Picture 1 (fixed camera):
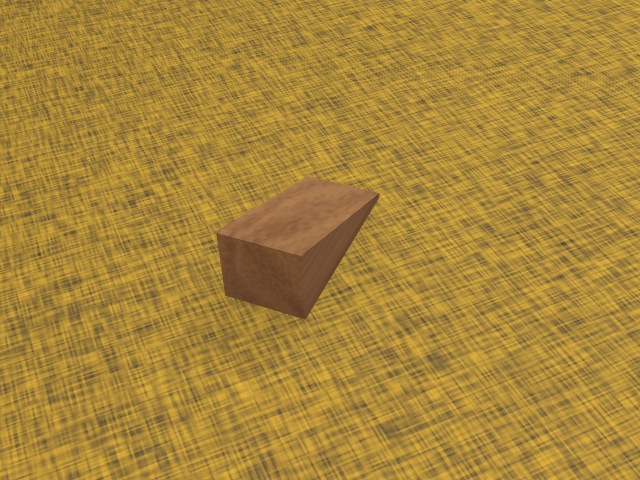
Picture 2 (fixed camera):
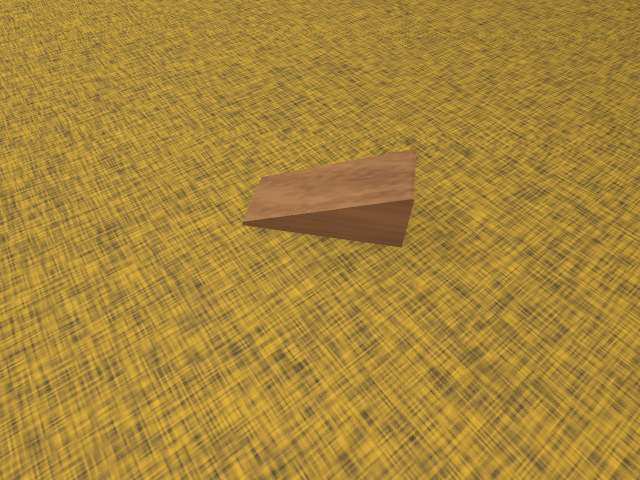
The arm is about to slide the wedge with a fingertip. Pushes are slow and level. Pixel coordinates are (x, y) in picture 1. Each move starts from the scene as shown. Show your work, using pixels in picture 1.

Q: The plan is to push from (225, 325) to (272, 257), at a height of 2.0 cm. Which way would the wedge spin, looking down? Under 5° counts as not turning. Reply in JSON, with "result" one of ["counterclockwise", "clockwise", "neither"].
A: Center of mass: (294, 240)
The line of the push goes through the center of mass.
That leaves almost no lever to turn it.
Answer: {"result": "neither"}

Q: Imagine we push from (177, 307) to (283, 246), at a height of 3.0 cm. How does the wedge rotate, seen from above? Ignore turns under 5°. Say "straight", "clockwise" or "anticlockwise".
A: Center of mass: (294, 240)
Looking along the push, its line passes 1.6 cm right of the center of mass.
Pushing on the right turns it counterclockwise.
Answer: anticlockwise

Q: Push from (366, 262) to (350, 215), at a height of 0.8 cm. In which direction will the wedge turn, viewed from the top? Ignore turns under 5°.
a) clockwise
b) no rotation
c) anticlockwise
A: Center of mass: (294, 240)
Looking along the push, its line passes 3.0 cm right of the center of mass.
Pushing on the right turns it counterclockwise.
Answer: c

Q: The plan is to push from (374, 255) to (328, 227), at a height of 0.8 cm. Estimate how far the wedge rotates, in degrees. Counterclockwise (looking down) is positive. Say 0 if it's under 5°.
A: Center of mass: (294, 240)
Looking along the push, its line passes 2.1 cm right of the center of mass.
Pushing on the right turns it counterclockwise.
Answer: 28

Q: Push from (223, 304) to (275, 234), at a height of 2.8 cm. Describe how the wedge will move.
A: Center of mass: (294, 240)
Looking along the push, its line passes 0.1 cm left of the center of mass.
That leaves almost no lever to turn it.
Answer: It slides along with almost no turn.

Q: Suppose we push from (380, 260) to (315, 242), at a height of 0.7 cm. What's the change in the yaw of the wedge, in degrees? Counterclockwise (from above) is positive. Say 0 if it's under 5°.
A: Center of mass: (294, 240)
Looking along the push, its line passes 0.7 cm right of the center of mass.
Pushing on the right turns it counterclockwise.
Answer: 14

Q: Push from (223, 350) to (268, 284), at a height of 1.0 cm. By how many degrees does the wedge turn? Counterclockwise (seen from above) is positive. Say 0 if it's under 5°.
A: Center of mass: (294, 240)
The line of the push goes through the center of mass.
That leaves almost no lever to turn it.
Answer: 0
